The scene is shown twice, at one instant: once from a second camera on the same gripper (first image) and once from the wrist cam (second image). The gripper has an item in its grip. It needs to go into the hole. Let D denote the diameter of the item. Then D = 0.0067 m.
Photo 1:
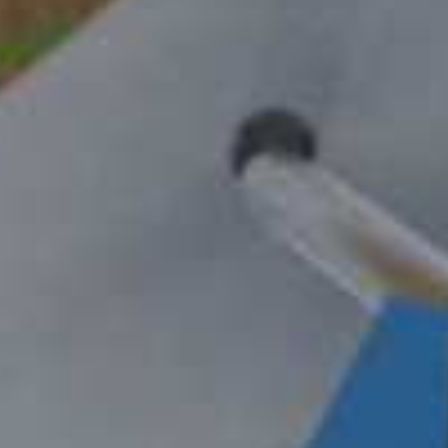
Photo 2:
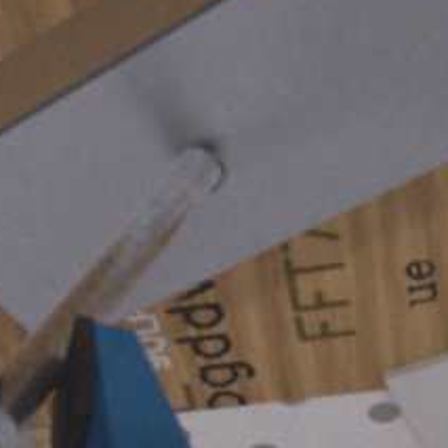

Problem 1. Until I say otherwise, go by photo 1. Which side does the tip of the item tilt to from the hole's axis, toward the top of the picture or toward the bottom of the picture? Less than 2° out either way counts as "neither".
up
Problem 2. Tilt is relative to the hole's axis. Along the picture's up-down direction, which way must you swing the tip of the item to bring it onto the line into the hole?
Downward
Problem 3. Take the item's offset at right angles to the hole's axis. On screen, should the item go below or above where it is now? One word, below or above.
above
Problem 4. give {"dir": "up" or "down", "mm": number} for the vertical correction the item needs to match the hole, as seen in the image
{"dir": "up", "mm": 2.6}
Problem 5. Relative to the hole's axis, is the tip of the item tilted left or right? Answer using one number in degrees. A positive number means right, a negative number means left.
-23
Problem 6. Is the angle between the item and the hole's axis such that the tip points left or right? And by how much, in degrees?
left, 23°
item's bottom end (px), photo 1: [276, 184]
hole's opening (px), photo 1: [274, 152]
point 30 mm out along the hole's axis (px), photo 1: [244, 214]
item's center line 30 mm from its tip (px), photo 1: [404, 279]
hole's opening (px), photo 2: [200, 175]
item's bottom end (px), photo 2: [199, 167]
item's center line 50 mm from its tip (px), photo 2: [40, 363]
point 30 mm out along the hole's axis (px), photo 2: [200, 315]
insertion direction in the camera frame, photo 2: [0.10, -0.70, 0.70]
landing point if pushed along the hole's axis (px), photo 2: [199, 161]
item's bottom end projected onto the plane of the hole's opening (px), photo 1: [277, 181]
